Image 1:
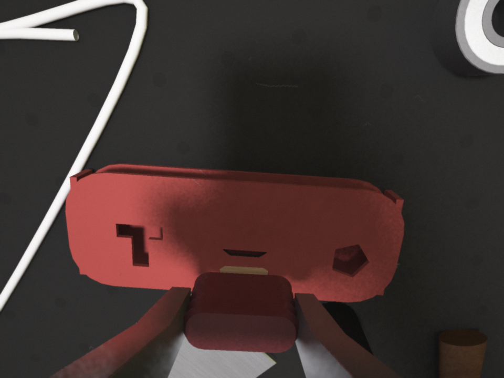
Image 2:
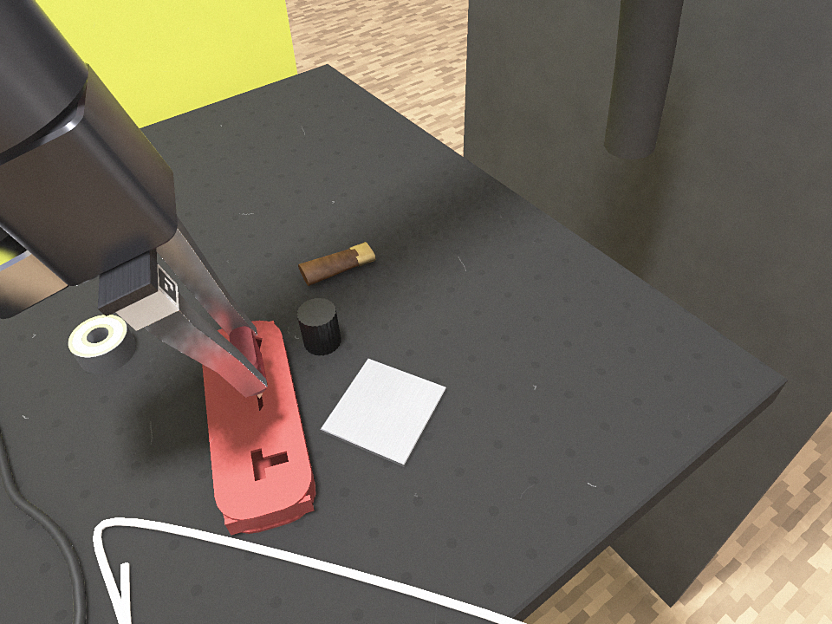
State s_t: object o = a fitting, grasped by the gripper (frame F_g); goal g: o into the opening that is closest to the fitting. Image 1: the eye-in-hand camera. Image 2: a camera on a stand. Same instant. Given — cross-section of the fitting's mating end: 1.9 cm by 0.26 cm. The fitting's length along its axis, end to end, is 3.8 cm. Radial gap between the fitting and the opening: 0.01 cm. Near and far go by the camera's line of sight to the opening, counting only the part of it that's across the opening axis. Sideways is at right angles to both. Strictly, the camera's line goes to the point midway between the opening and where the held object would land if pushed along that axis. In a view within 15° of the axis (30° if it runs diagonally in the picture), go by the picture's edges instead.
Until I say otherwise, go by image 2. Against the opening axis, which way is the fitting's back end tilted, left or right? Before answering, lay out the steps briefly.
Tip at (259, 387)
30 mm back along its center line: (246, 356)
If it were straight, that would be at (248, 356)
The difference has a component of 2.3 px left
At about 1.8 px/mm, that's 2.3 / 1.8 = 1.3 mm
Its back end leans asin(1.3 / 30) = 2° that way, so its tip points right
Final answer: Left
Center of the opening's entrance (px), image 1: (244, 253)
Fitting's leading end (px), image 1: (244, 269)
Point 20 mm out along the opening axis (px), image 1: (242, 279)
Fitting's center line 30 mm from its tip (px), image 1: (241, 315)
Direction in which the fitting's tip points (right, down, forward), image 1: [0.00, -0.26, 0.97]
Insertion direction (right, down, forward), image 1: [0.02, -0.30, 0.95]
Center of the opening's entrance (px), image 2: (259, 398)
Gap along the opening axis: 9.6 mm
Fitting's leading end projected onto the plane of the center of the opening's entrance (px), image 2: (262, 396)
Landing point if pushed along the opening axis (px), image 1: (245, 257)

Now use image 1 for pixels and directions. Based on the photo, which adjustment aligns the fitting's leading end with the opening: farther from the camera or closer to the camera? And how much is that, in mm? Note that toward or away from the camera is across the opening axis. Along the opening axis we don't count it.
Closer, 2.0 mm
